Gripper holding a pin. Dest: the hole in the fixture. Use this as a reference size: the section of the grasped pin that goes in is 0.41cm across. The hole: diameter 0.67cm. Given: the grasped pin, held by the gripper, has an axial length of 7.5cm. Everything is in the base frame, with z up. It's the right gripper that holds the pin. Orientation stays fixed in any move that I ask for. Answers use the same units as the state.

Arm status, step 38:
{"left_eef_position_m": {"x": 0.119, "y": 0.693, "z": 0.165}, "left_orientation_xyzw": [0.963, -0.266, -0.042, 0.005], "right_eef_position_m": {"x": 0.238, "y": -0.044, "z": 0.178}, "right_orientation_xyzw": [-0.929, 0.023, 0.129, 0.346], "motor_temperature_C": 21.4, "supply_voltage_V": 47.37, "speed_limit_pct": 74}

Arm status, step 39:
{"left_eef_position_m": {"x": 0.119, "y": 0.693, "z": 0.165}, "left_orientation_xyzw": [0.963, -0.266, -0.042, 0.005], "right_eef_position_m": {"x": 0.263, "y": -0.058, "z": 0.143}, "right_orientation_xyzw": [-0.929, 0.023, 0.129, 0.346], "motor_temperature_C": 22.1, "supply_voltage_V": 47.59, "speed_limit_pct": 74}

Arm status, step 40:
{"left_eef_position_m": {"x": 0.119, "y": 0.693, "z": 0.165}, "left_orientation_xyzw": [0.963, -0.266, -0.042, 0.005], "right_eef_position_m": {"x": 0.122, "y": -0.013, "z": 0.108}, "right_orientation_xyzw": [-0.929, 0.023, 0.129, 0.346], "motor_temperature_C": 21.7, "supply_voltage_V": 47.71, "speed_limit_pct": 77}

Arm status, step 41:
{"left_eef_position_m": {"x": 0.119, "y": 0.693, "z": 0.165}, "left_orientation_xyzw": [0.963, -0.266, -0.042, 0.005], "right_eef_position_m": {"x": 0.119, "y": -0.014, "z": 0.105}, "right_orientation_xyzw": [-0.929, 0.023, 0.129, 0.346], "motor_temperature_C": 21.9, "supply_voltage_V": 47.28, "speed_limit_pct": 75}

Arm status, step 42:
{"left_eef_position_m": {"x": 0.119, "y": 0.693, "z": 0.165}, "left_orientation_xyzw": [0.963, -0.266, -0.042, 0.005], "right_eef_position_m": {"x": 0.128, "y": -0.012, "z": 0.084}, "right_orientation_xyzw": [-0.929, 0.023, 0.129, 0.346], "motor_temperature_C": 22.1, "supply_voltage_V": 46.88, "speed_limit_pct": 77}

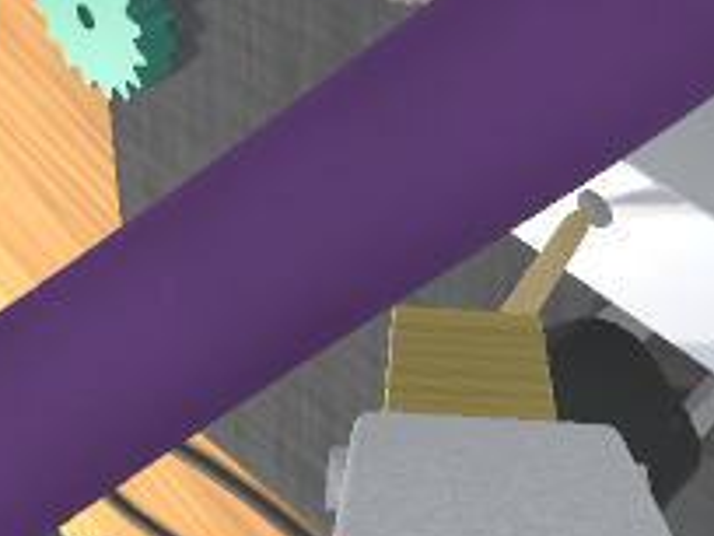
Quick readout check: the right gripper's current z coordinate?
0.084
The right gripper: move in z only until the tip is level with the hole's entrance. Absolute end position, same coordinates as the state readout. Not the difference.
{"x": 0.128, "y": -0.012, "z": 0.083}
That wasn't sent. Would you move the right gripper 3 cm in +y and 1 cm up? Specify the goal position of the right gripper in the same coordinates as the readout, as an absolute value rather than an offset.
{"x": 0.128, "y": 0.018, "z": 0.094}
